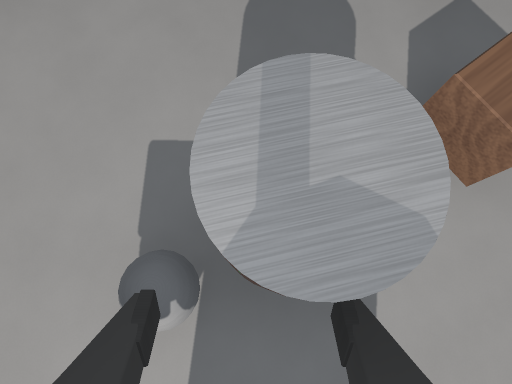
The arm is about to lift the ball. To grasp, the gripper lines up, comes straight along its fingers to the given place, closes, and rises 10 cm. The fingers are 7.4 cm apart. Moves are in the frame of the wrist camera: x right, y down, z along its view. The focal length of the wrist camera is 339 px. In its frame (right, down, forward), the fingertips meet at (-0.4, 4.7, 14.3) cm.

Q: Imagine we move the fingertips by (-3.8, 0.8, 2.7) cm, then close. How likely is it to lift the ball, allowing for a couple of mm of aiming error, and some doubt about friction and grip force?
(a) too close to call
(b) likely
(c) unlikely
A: b

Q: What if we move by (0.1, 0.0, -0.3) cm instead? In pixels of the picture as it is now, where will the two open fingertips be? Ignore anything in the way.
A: (157, 304) and (336, 305)
